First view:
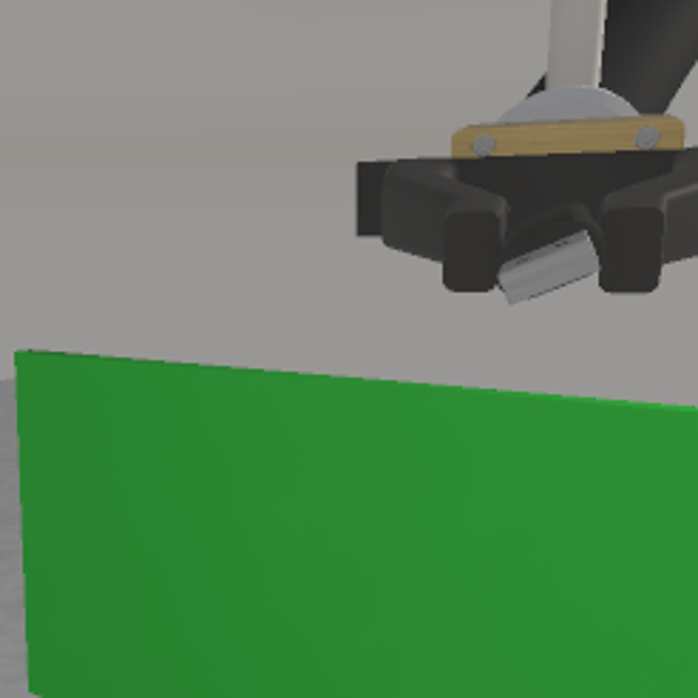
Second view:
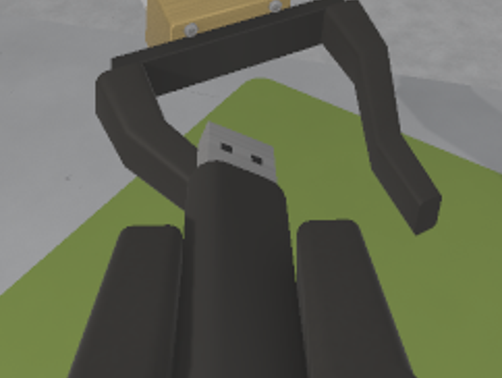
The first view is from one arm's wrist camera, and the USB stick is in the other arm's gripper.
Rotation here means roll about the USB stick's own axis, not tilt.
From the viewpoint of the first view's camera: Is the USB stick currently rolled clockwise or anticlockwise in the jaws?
anticlockwise

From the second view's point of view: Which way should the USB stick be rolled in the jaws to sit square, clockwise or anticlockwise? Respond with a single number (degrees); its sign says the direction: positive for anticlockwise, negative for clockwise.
24

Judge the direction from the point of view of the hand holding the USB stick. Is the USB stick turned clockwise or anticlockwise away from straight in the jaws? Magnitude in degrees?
24 degrees clockwise

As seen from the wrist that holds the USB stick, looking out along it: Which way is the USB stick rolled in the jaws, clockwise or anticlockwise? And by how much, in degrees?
24 degrees clockwise
